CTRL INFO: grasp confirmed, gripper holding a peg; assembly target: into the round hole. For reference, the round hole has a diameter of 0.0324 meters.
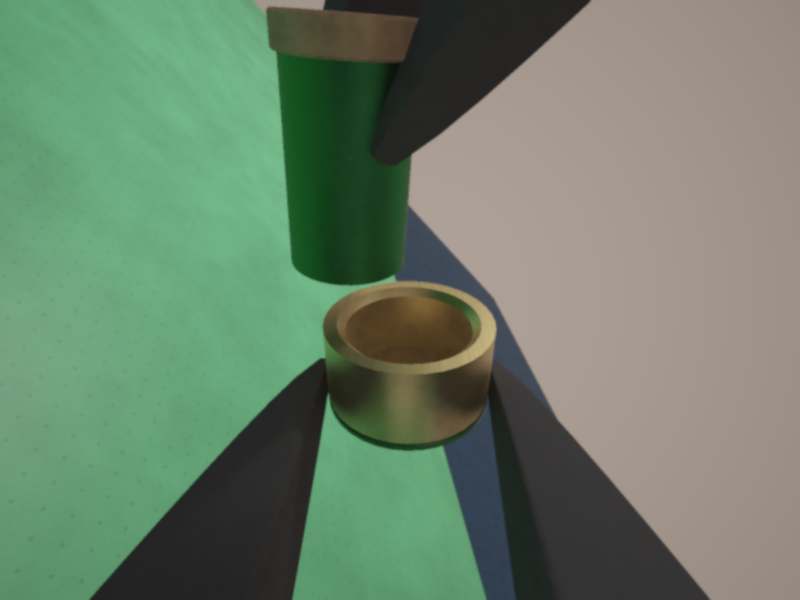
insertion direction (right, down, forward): [-0.01, 0.87, 0.49]
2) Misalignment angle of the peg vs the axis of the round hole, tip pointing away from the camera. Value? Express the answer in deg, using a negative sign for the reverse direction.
3
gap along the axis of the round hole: 11.0 mm
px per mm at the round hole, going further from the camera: 2.1
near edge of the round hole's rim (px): [414, 358]
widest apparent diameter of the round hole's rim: 128 px
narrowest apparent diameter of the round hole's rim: 68 px
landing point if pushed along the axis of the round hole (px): [350, 293]
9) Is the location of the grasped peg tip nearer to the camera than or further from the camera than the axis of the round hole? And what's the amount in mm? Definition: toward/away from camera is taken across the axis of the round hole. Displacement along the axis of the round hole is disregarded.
further, 15.1 mm
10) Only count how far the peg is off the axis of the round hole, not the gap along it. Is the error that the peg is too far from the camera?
Yes
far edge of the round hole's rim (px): [405, 290]
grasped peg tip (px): [348, 257]
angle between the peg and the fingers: 35 deg
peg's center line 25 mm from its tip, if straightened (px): [343, 162]
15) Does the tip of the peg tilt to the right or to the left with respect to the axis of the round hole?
left
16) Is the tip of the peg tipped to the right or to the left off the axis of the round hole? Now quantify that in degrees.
left, 3 deg
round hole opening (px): [409, 320]
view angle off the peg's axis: 63 deg
